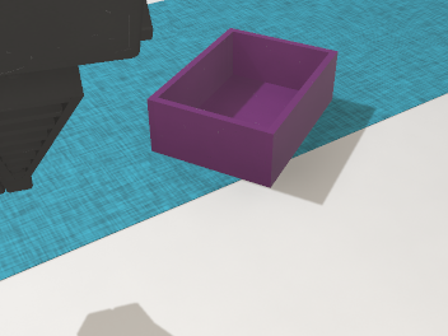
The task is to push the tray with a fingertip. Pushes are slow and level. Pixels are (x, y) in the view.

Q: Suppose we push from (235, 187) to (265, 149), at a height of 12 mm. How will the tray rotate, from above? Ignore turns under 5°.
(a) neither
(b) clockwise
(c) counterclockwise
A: c
